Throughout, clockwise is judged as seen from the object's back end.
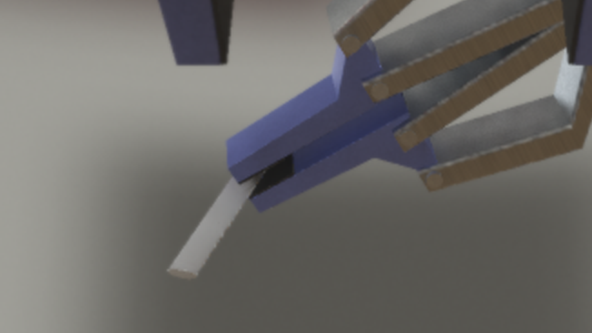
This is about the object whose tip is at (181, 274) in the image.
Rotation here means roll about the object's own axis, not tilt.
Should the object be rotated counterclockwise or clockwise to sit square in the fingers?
Clockwise

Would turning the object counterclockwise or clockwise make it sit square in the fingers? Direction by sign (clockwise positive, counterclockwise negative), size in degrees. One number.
23.3
